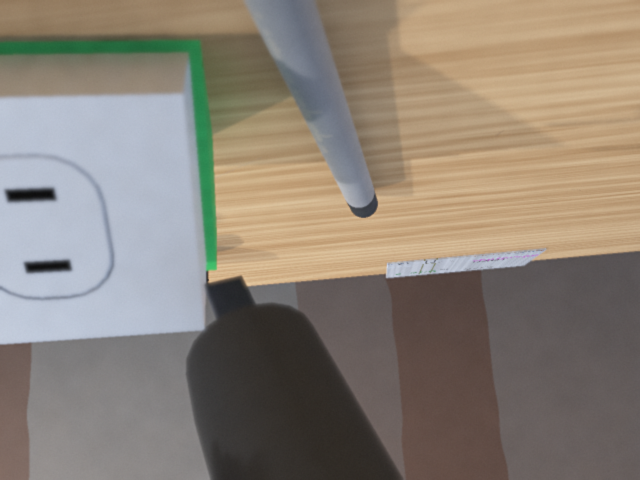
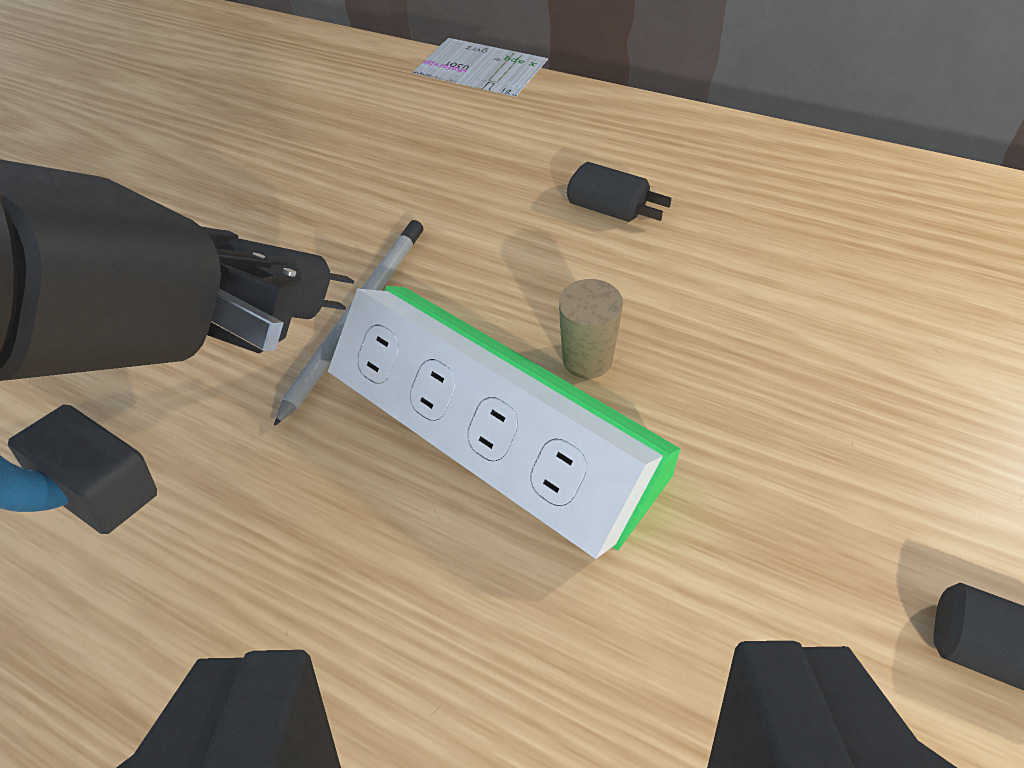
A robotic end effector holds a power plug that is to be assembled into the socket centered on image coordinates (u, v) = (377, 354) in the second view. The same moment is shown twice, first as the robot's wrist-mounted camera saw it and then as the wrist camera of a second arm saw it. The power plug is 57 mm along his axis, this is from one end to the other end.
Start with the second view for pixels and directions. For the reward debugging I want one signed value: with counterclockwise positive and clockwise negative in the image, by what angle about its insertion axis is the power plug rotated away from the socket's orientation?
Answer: 3°

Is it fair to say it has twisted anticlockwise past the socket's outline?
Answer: Yes

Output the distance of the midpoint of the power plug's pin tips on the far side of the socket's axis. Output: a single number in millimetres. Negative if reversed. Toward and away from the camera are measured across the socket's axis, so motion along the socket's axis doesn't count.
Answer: 17.6

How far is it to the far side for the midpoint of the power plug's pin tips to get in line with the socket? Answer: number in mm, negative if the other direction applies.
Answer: -17.6

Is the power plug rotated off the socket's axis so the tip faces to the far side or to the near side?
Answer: near side

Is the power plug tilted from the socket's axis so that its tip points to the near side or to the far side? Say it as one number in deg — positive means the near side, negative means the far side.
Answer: 12
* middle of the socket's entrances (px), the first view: [39, 232]
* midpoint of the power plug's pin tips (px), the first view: [226, 312]
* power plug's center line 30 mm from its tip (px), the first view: [281, 442]
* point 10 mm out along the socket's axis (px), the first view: [22, 268]
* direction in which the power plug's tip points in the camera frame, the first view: [-0.36, -0.49, 0.80]
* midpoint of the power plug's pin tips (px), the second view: [346, 293]
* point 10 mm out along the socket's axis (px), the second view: [362, 354]
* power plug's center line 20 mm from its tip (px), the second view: [308, 286]
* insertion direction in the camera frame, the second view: [0.49, -0.06, 0.87]
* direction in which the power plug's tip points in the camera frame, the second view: [0.65, 0.04, 0.75]
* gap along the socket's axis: 0.8 mm
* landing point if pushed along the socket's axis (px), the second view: [348, 293]
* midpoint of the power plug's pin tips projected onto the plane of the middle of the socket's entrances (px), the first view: [226, 309]

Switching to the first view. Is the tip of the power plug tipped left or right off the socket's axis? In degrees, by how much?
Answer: left, 13°
